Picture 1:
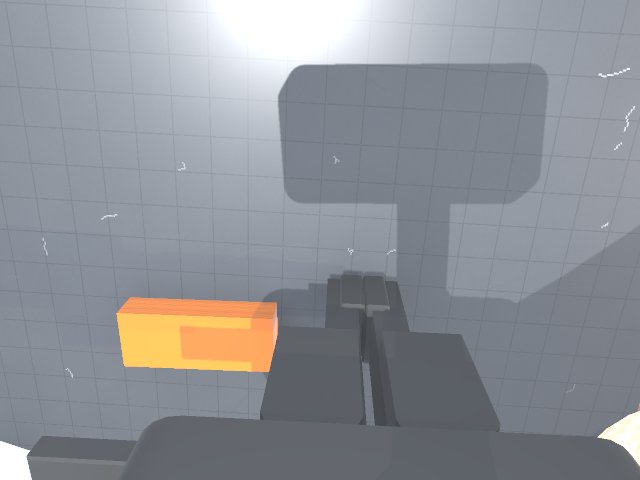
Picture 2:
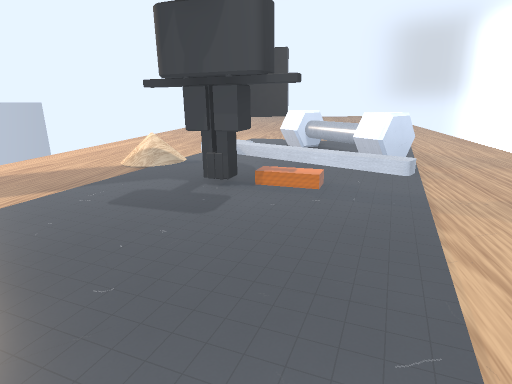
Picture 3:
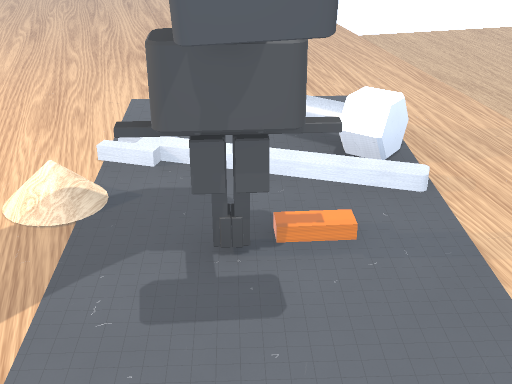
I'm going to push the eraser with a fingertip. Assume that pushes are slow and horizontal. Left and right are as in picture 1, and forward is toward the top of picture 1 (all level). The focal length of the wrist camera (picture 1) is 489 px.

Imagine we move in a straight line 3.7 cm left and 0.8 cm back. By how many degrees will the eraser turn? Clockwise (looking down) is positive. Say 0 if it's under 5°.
0

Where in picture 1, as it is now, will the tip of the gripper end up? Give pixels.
(249, 320)

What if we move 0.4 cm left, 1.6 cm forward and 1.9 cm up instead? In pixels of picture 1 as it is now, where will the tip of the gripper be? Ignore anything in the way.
(348, 279)

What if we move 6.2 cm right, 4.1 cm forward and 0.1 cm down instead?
(578, 178)

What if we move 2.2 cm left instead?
(293, 300)
